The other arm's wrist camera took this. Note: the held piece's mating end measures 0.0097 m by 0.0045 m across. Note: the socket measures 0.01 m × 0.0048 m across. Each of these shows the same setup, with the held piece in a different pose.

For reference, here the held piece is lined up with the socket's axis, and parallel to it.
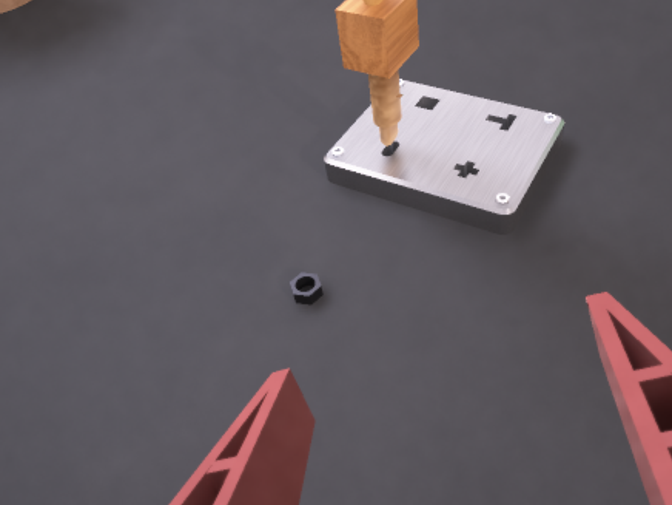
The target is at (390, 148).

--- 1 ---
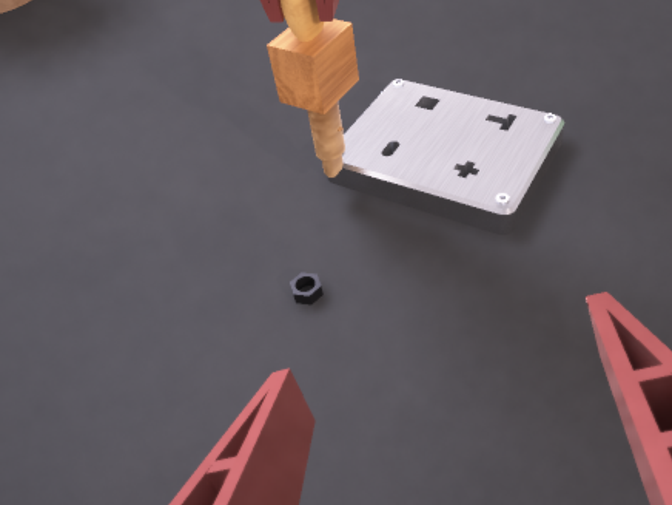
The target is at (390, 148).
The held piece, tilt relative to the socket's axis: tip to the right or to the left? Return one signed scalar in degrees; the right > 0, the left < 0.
0

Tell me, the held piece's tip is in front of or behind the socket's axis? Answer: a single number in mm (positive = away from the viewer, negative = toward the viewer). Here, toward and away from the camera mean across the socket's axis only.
-9.6

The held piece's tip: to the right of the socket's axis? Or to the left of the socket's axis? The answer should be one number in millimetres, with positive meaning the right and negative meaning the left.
-22.6

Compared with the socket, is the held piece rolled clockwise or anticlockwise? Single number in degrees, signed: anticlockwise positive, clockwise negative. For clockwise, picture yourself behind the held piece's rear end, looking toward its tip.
-1

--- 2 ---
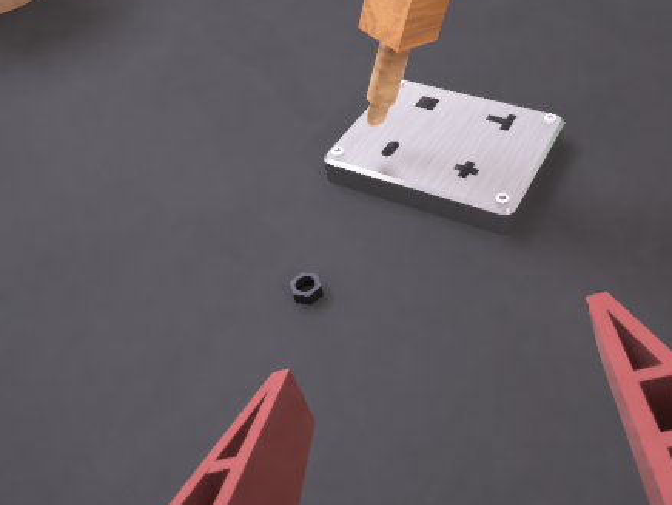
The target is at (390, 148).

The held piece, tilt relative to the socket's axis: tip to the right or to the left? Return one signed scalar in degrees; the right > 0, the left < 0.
-18

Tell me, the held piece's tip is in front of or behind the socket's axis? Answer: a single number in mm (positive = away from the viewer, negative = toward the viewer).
1.4

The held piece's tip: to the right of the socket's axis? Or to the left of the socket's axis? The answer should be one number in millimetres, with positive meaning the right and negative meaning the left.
-4.7

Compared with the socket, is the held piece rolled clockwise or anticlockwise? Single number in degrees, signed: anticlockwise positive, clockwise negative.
-13

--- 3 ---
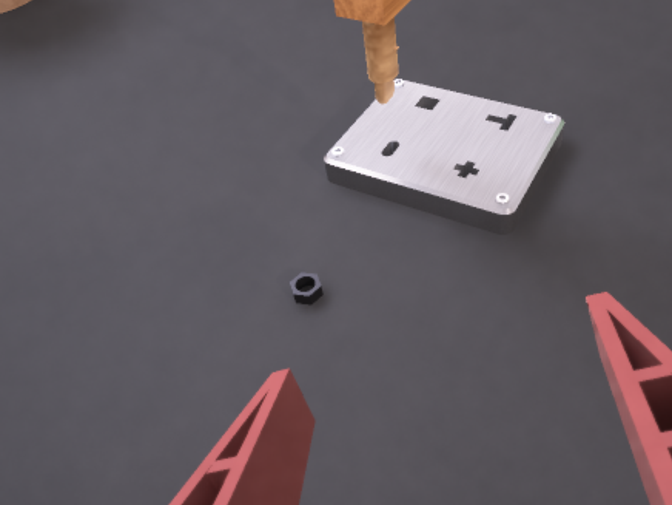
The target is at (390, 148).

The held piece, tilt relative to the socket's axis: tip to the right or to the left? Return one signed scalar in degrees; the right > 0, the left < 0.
0

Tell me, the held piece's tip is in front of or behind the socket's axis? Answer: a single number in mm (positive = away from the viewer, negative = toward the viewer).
0.0

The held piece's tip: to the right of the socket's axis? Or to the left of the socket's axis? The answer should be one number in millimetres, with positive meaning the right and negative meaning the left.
0.0

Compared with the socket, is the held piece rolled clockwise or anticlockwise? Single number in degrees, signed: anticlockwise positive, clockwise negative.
0

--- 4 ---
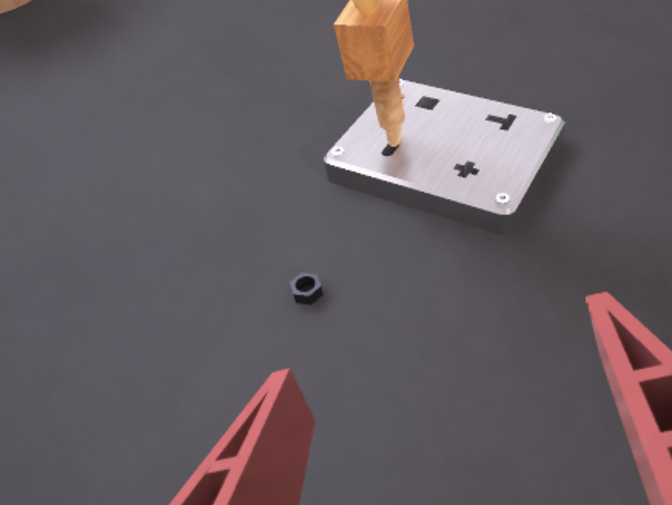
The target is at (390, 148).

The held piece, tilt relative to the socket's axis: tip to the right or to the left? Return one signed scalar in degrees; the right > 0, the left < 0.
5

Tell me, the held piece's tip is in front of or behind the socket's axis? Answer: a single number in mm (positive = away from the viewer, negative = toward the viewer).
4.1

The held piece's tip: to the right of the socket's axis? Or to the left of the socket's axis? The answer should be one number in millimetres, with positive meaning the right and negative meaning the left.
2.4

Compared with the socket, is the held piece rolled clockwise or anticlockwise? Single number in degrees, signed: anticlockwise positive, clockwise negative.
9

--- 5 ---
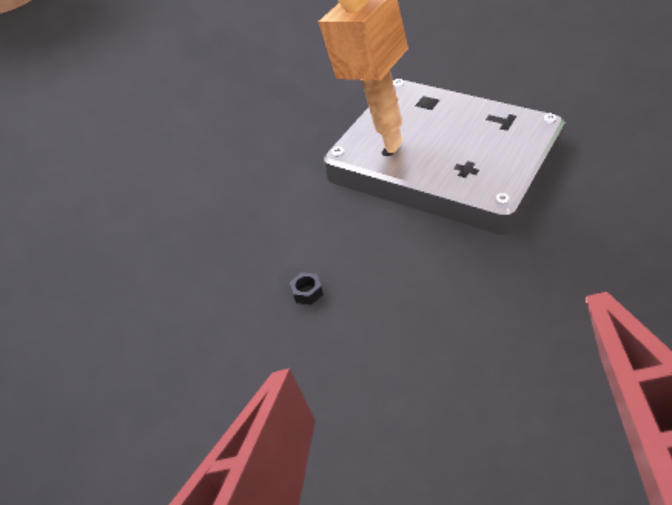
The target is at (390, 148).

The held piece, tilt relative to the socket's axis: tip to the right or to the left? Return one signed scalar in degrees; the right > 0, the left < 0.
8

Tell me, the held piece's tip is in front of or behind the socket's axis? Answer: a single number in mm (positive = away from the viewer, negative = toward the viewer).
-0.8

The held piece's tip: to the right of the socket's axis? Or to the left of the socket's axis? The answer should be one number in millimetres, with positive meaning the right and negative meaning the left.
1.7

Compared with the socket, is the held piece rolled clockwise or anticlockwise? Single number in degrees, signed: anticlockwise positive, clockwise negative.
1

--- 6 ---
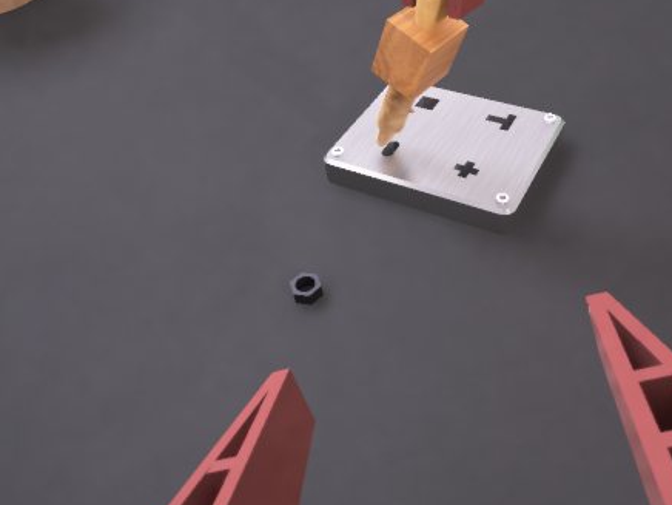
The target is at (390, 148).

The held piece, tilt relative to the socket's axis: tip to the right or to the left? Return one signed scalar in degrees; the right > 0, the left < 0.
-19

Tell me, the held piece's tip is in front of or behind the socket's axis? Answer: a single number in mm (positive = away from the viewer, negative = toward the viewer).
0.6

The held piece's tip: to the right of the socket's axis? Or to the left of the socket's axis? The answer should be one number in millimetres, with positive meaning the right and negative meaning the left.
-2.3

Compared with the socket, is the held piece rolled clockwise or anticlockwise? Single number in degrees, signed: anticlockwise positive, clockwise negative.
-9
